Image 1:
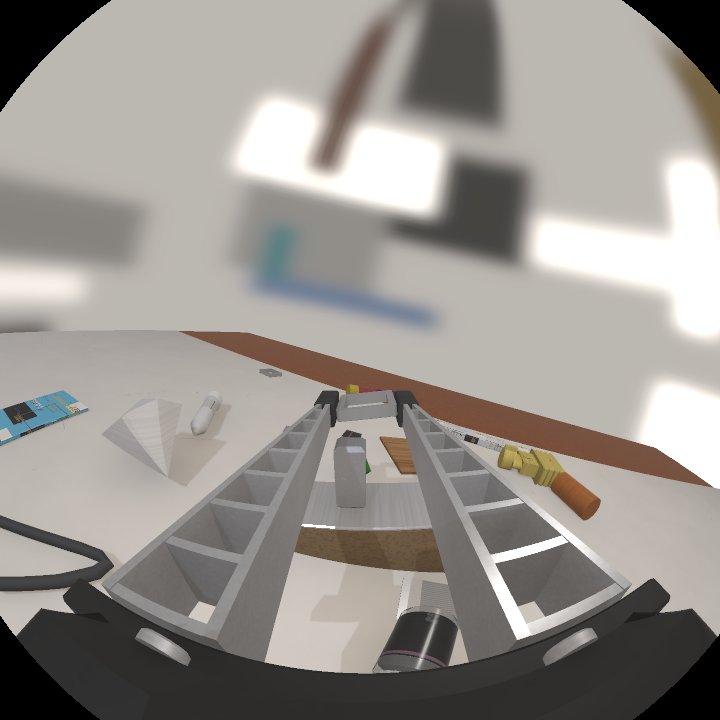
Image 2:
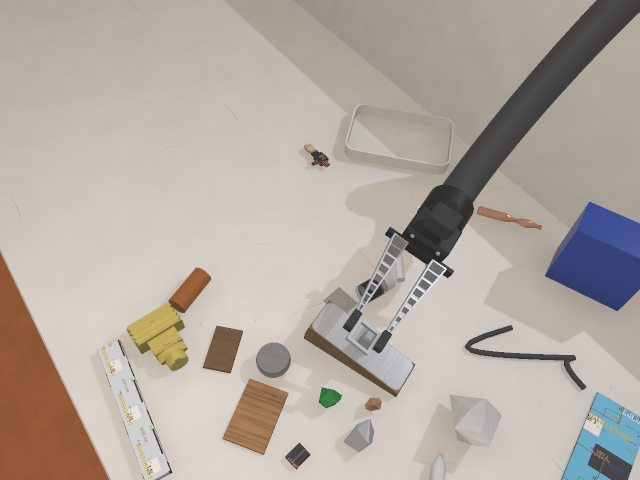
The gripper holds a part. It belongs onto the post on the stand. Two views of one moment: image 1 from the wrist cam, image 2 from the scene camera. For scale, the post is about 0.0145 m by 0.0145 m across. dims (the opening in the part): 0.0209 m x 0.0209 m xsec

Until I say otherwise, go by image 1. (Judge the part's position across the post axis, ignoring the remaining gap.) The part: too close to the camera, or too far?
Too far
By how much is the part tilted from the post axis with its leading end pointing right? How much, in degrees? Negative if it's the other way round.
6
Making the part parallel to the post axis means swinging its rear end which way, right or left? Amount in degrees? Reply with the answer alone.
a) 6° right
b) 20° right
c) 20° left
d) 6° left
a
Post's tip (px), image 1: x=350, y=441
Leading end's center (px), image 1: x=367, y=409
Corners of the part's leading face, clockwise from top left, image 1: x=342, y=404, x=392, y=399, x=397, y=416, x=337, y=422
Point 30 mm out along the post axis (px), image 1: x=349, y=379
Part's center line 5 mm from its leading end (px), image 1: x=366, y=400
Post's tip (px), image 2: x=371, y=335
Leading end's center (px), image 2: x=362, y=337
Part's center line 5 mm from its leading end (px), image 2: x=364, y=336
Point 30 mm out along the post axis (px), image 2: x=380, y=326
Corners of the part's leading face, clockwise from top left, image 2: x=358, y=318, x=379, y=335, x=366, y=356, x=344, y=339
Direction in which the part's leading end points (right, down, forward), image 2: [-0.30, 0.40, 0.87]
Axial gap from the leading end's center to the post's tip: 12 mm
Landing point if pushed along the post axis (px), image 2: x=359, y=340
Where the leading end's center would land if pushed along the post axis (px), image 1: x=367, y=431
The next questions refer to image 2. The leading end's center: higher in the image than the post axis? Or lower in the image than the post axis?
Lower
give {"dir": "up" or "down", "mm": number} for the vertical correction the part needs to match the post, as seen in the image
{"dir": "up", "mm": 6}
